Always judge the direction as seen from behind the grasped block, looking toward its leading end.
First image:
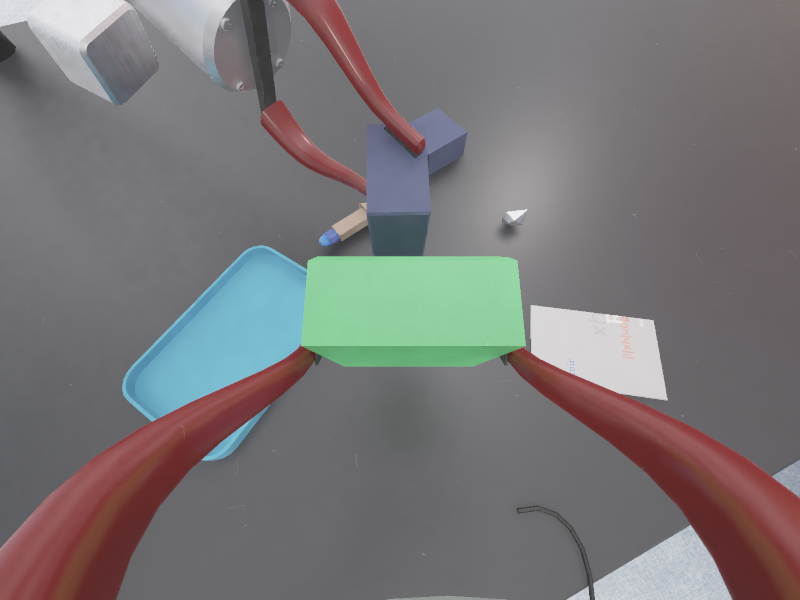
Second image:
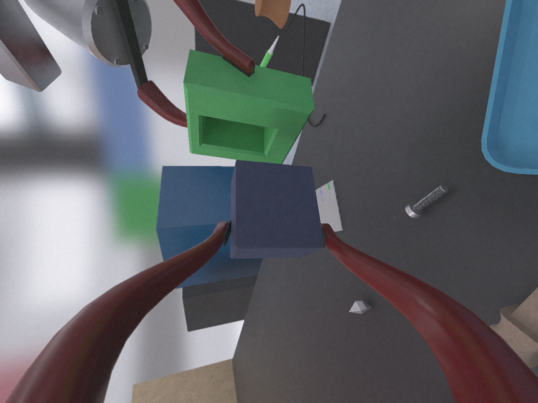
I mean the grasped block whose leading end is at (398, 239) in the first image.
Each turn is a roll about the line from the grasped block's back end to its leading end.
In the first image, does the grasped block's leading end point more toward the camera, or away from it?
Toward
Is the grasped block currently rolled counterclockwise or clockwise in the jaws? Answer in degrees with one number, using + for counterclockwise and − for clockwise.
-13.5
